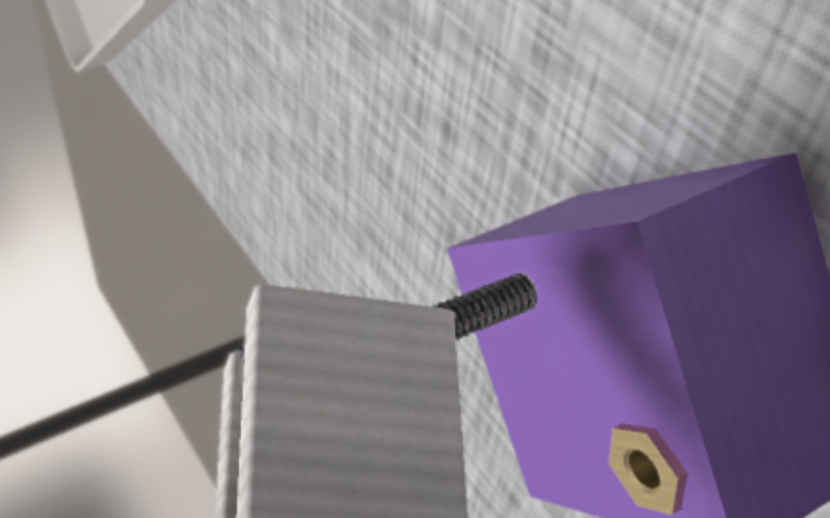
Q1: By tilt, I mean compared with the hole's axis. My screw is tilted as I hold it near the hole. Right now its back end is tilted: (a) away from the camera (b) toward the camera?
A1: b
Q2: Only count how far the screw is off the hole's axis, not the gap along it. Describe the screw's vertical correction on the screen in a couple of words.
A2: Move it down
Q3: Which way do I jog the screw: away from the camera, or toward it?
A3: away
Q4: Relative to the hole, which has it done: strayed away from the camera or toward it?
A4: toward
